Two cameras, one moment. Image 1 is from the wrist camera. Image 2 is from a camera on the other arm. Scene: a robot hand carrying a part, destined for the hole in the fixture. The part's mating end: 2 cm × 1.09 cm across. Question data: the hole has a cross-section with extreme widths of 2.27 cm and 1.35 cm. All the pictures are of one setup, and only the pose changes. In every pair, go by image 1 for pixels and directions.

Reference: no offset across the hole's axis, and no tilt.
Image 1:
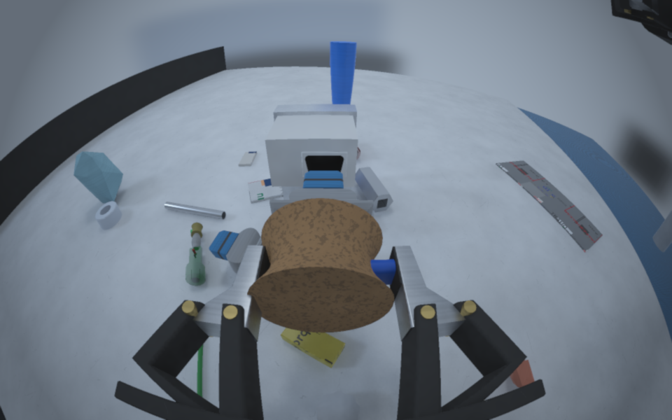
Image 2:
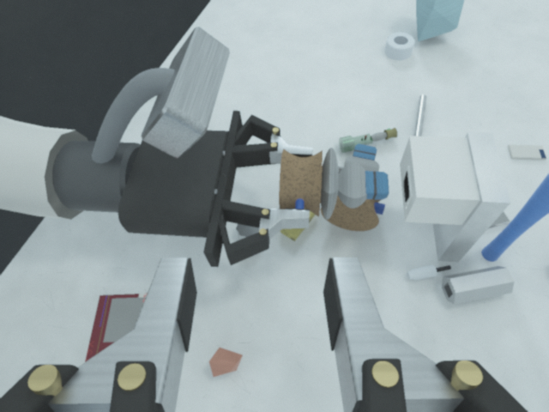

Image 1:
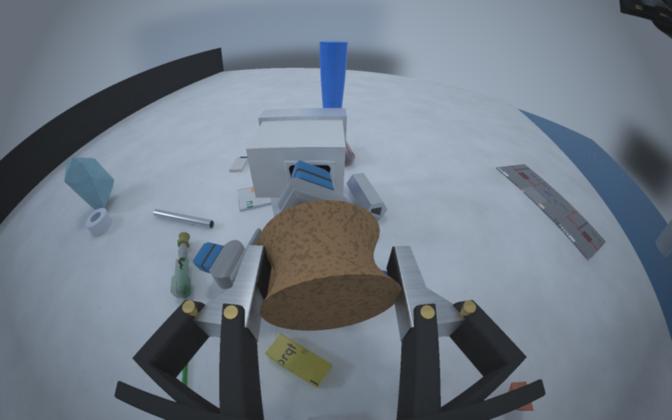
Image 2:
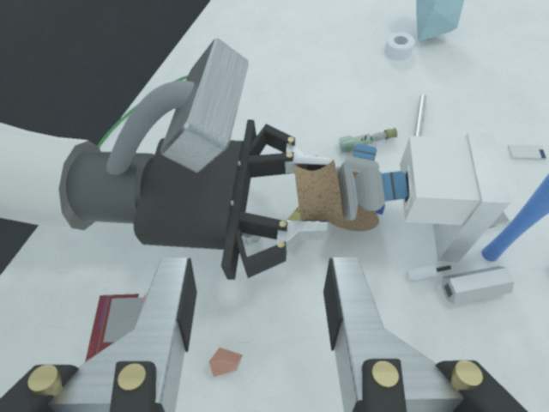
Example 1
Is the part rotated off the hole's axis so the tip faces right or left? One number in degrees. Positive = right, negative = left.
-9.7
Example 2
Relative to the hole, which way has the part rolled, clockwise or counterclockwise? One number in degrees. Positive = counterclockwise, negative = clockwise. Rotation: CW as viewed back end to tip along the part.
-30.2
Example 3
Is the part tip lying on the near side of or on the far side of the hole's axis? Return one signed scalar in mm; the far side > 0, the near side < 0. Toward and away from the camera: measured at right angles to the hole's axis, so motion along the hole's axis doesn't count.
-3.4
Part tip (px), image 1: (309, 171)
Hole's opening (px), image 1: (309, 175)
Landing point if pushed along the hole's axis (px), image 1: (309, 169)
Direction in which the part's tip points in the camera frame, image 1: [-0.18, -0.72, 0.67]

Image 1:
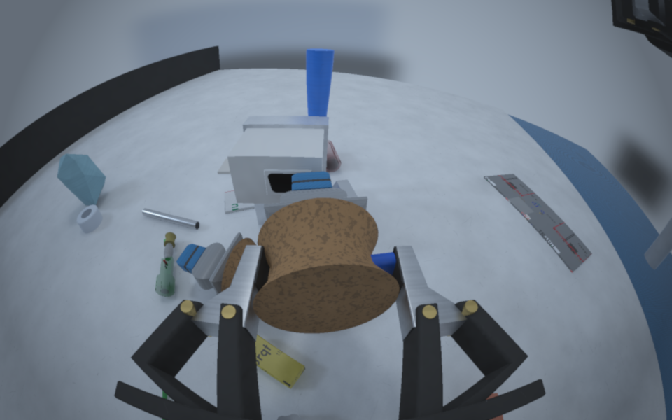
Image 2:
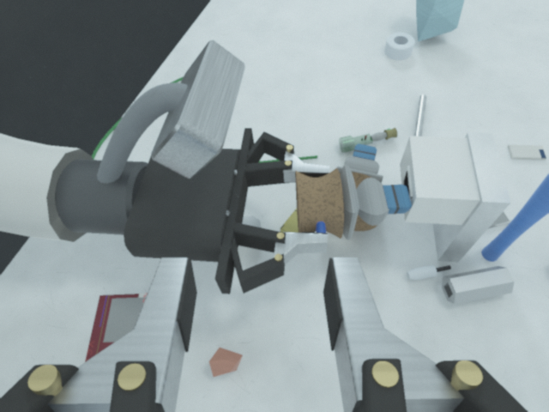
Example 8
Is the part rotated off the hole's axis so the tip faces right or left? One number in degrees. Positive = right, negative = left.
-7.2
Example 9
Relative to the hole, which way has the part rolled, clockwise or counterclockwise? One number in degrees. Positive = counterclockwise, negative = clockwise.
2.5
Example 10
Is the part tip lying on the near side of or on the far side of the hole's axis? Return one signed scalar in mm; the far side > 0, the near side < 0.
-6.5
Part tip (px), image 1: (310, 179)
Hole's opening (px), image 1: (288, 183)
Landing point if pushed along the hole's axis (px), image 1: (310, 177)
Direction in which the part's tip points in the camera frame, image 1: [-0.15, -0.66, 0.74]

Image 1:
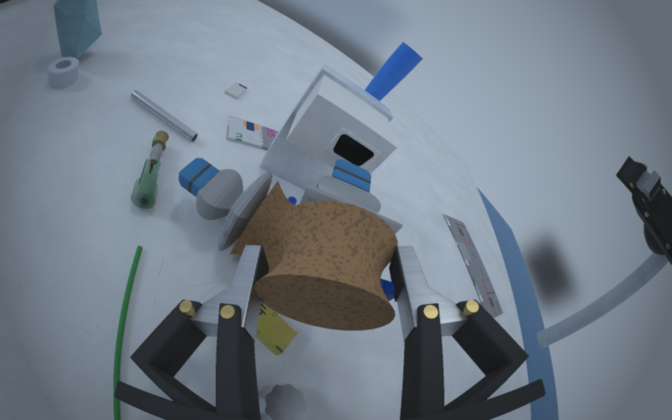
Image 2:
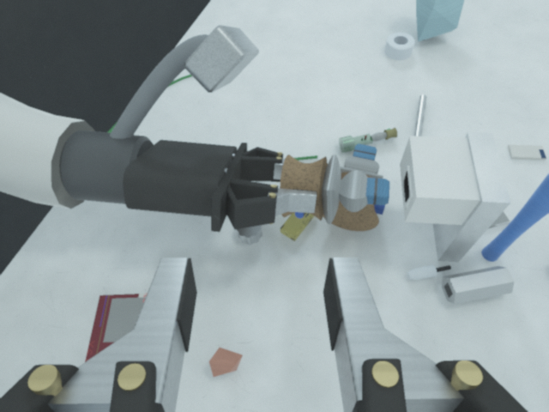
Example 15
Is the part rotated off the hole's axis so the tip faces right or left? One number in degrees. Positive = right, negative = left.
7.9
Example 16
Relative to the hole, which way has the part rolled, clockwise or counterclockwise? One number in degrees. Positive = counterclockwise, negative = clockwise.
12.4
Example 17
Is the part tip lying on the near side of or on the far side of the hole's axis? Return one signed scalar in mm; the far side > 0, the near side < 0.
4.9
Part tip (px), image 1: (351, 170)
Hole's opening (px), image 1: (352, 151)
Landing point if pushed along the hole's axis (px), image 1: (350, 158)
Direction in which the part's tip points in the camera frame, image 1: [0.16, -0.73, 0.66]

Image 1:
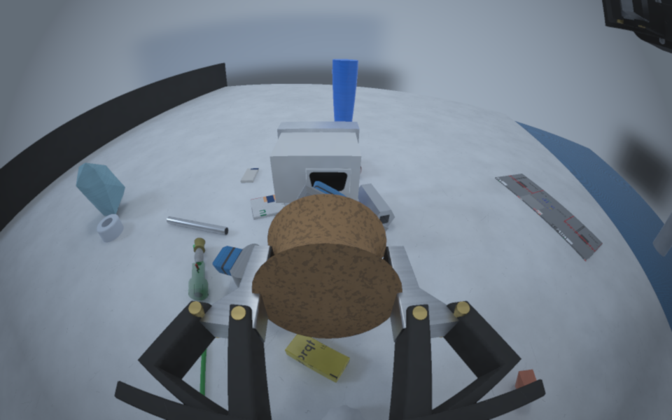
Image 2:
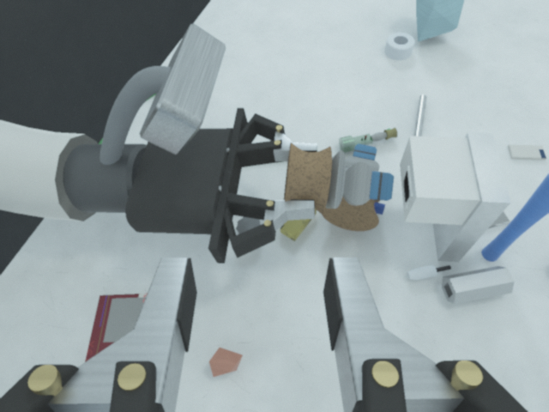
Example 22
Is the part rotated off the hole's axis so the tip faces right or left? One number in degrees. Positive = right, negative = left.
-0.2
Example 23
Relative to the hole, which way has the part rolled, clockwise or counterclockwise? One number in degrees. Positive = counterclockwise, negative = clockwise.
-30.3
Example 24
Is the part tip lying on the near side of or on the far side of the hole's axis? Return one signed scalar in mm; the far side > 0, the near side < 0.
1.8
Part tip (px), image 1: (327, 193)
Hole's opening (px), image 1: (328, 181)
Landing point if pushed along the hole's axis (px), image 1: (327, 184)
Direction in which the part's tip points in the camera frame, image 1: [-0.04, -0.52, 0.85]
